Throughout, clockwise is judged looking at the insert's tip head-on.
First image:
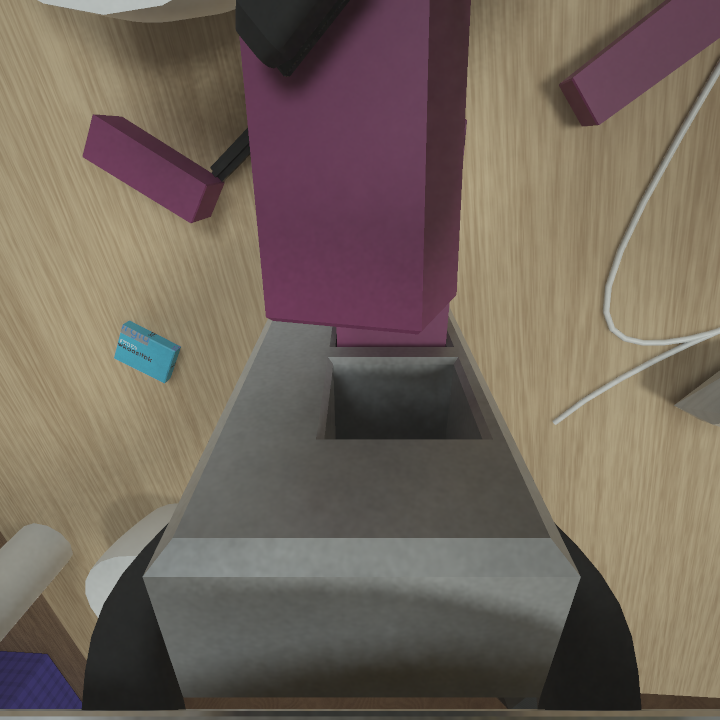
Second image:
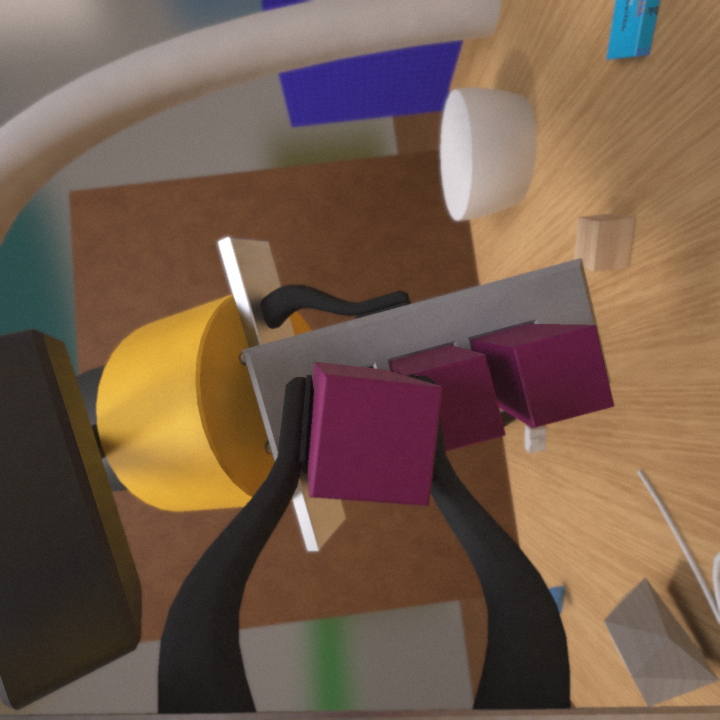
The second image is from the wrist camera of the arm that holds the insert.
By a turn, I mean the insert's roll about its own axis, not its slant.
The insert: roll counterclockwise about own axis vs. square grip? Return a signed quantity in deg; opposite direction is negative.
+7
